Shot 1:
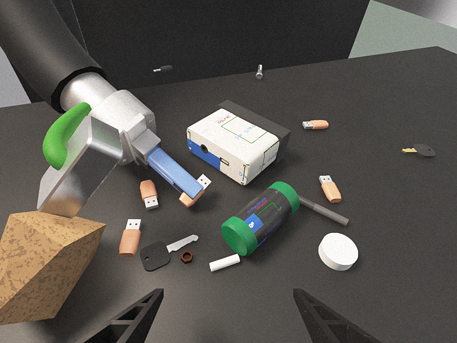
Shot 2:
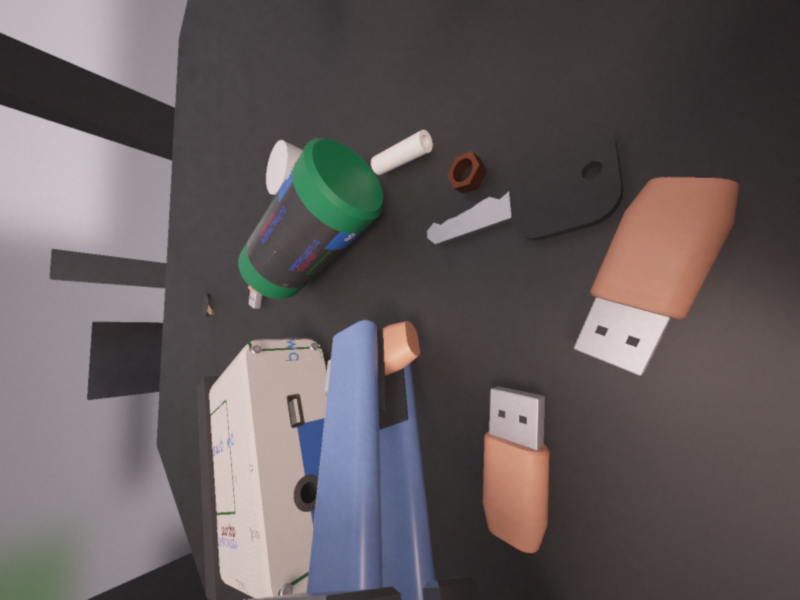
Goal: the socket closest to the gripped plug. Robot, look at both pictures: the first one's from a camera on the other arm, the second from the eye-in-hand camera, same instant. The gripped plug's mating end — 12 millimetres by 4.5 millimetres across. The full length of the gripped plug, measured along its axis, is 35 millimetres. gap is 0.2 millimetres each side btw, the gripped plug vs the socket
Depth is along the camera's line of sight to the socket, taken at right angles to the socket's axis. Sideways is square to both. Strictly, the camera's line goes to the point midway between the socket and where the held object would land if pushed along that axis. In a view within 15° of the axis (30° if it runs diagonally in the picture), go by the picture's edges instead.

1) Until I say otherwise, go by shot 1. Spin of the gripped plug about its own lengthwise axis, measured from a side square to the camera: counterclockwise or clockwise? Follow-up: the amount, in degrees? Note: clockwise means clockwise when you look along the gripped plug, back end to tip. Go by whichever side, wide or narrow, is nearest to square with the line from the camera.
Can't tell exactly from this view: probably between 25.0 deg clockwise and 13.0 deg counterclockwise. A closer look or another angle would help.
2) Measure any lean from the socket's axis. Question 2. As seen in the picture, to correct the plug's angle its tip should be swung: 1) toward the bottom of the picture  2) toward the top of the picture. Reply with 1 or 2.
1
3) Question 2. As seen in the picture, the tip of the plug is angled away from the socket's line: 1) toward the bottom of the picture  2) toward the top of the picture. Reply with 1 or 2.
2
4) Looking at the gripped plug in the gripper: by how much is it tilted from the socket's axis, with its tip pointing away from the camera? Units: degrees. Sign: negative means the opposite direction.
-12.6
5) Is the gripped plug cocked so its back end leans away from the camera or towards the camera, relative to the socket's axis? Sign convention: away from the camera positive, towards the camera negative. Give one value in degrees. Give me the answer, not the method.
12.6
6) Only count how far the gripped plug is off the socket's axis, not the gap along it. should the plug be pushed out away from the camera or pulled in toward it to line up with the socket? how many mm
pushed out away from the camera, 2.5 mm
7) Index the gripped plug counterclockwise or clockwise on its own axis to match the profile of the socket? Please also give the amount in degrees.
Counterclockwise, 24.1 deg
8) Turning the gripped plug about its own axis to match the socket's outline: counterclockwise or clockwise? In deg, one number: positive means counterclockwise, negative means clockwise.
24.1
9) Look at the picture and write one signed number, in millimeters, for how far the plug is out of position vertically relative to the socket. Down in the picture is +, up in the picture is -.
+3.2 mm
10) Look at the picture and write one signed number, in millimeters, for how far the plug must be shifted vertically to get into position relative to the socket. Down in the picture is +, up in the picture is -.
-3.2 mm
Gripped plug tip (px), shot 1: (207, 178)
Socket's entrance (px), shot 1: (224, 161)
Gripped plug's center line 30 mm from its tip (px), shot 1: (187, 199)
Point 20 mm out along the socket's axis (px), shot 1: (212, 170)
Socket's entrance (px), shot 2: (295, 410)
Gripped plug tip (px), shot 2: (330, 377)
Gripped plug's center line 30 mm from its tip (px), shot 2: (398, 344)
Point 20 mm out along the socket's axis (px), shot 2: (317, 397)
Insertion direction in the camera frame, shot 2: [-0.64, 0.45, 0.62]
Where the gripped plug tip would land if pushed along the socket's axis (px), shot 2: (293, 401)
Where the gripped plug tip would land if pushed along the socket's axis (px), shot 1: (227, 163)
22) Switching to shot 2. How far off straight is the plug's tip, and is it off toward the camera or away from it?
15.1°, toward the camera
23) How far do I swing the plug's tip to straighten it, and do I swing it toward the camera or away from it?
15.1°, away from the camera
